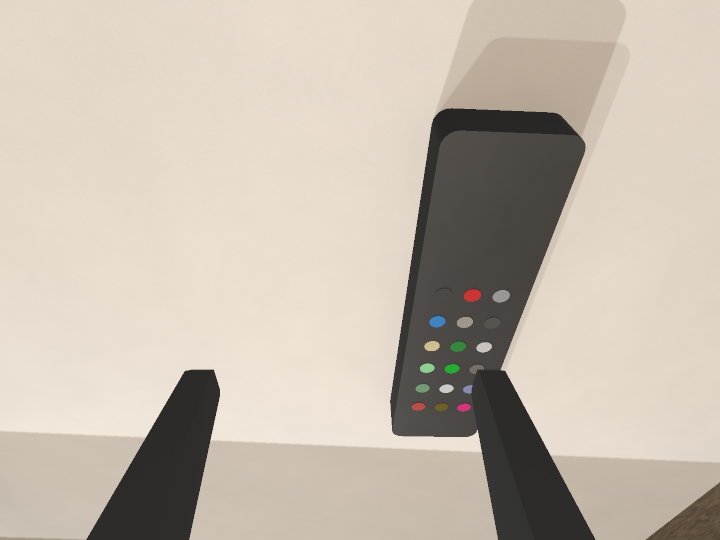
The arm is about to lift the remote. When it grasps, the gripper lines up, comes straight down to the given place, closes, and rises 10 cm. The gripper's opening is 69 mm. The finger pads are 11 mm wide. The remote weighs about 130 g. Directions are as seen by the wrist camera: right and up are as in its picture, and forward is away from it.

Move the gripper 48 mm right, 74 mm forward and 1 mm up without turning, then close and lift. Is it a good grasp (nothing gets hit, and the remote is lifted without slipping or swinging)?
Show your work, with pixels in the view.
Open fingertips: (382, 337) and (541, 337)
Their height above the table: 24 mm
Way in: clear.
Between the pads: nothing. They close 5 mm short of it.
Answer: No.

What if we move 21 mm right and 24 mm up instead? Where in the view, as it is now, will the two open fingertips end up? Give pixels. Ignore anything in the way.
(295, 289) and (551, 290)

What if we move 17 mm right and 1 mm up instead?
(280, 375) and (536, 375)
